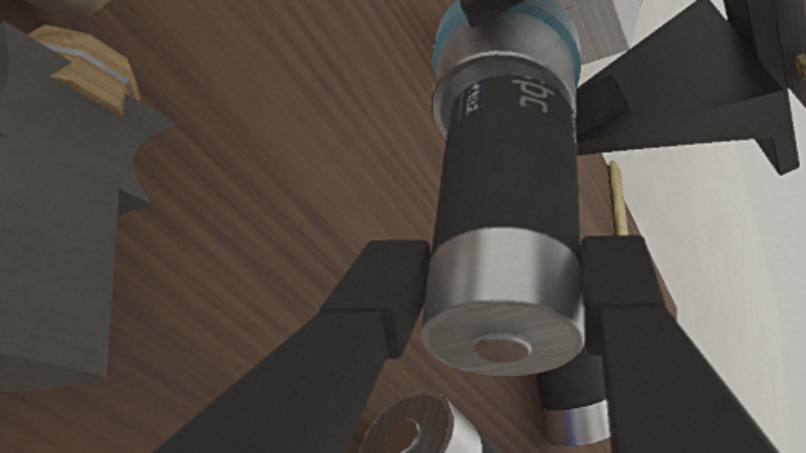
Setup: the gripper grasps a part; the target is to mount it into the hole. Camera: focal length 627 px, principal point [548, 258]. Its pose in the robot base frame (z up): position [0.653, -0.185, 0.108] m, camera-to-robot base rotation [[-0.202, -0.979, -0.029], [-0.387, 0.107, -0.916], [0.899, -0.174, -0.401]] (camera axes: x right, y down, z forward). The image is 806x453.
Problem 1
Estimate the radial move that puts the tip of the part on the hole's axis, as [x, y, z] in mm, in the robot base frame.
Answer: [0.3, 0.7, -1.8]
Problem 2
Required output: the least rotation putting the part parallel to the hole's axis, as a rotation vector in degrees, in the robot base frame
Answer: [0, 1, -3]
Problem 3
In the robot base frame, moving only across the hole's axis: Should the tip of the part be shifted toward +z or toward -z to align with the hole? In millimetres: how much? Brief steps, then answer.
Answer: Move to the right ≈ -1.9 mm, along [-0.27, -0.45, 0.85]
Move away from the viewer ≈ 0.4 mm, along [-0.60, -0.61, -0.51]
z: -1.9 × 0.85 + 0.4 × -0.51 = -1.8 mm
Answer: -z, 1.8 mm
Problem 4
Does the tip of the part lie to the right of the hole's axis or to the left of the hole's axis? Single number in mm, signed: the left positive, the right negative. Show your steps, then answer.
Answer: Tip at [512, 124], hole at [503, 115]
Gap along the axis ≈ 3.2 mm
Pushed straight in, it lands at [513, 114]
Its miss has a component of 9.3 px to the right
Scale that way ≈ 4.81 px/mm
Offset = 9.3 / 4.81 = 1.9 mm
Answer: -1.9
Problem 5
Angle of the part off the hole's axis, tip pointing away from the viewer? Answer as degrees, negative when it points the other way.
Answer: -3
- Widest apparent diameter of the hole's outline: 128 px
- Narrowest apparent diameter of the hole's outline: 100 px
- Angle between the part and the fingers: 31°
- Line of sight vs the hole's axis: 39°
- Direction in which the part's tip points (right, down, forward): [0.00, -0.82, 0.57]
